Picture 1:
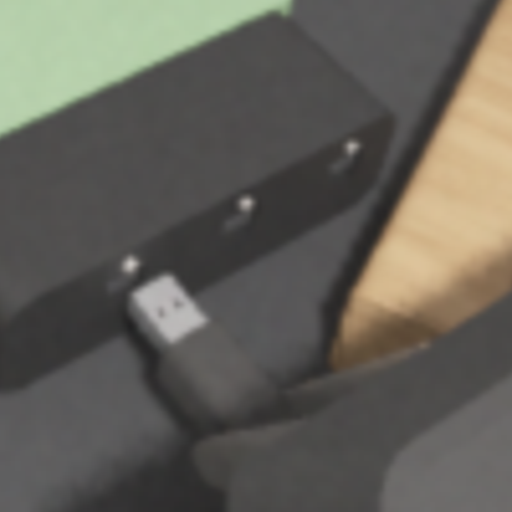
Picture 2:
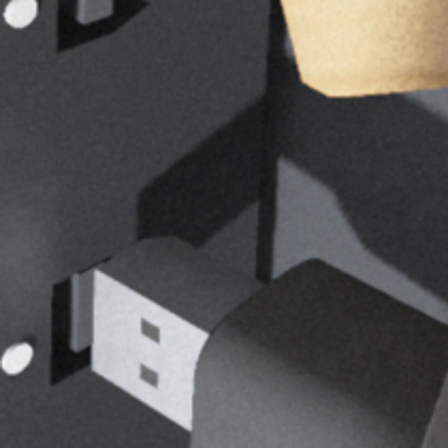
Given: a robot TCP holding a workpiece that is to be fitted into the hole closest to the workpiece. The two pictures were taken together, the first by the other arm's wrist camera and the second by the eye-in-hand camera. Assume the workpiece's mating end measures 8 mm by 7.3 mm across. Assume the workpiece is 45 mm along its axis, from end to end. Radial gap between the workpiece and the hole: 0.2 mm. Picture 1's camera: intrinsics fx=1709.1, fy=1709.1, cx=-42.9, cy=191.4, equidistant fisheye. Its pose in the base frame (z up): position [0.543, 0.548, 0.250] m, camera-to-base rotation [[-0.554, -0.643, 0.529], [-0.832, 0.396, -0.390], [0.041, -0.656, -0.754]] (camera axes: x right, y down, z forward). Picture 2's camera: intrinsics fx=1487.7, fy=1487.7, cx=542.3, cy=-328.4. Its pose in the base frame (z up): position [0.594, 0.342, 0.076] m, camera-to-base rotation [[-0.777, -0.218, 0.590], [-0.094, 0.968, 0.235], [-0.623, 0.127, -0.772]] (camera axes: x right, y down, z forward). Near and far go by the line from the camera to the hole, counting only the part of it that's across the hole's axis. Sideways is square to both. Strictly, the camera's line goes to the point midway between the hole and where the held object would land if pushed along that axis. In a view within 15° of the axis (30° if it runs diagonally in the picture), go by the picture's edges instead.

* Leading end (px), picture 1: (145, 294)
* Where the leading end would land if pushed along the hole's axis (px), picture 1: (136, 284)
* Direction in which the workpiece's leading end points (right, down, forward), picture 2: [-0.84, -0.20, 0.50]
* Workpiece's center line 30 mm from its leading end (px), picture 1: (250, 425)
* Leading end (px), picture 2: (131, 292)
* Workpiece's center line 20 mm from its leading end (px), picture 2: (349, 418)
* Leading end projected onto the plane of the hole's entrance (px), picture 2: (109, 275)
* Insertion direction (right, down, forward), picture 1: [-0.55, -0.64, 0.53]

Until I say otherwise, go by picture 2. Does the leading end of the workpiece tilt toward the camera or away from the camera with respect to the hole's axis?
Toward

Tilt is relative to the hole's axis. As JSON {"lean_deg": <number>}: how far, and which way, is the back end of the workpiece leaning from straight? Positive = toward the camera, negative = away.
{"lean_deg": -4}

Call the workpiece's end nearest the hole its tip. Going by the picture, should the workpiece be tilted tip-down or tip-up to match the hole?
tip-up

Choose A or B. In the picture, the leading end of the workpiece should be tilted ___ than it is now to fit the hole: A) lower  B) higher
B

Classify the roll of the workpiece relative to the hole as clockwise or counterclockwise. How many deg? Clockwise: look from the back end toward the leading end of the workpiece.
0°
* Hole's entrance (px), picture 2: (97, 312)
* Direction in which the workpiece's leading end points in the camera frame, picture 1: [-0.55, -0.71, 0.44]
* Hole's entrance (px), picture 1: (125, 287)
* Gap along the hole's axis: 2.6 mm

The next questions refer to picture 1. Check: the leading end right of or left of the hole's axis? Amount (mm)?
Right, 1.8 mm

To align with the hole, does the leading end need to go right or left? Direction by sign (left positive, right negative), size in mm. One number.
+1.8
